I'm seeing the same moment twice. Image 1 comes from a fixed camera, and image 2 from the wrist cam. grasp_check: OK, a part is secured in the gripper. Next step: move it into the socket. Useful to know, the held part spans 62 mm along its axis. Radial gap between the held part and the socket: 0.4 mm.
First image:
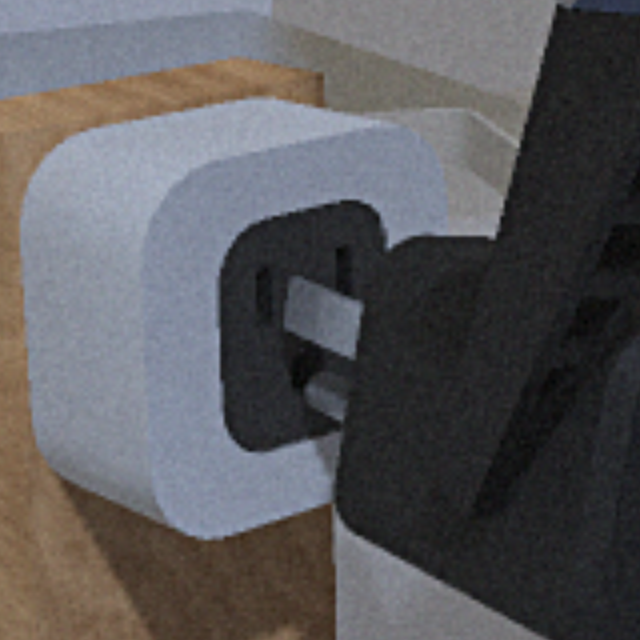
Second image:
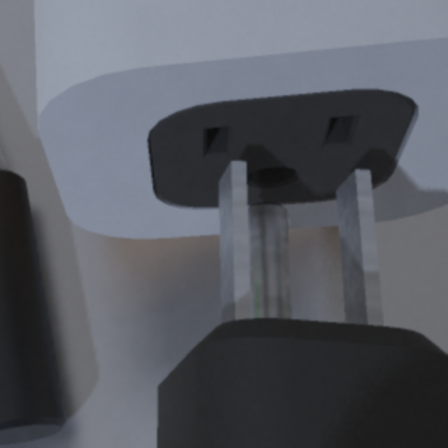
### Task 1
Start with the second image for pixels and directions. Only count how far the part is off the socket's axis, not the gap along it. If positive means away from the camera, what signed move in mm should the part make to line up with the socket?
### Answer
-1 mm
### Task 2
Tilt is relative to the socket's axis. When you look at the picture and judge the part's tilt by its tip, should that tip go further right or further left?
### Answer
The tip should go further left.
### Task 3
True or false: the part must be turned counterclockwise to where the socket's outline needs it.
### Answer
True
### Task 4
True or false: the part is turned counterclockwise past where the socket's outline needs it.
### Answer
False
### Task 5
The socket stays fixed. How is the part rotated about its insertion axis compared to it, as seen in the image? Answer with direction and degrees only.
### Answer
clockwise 11 degrees
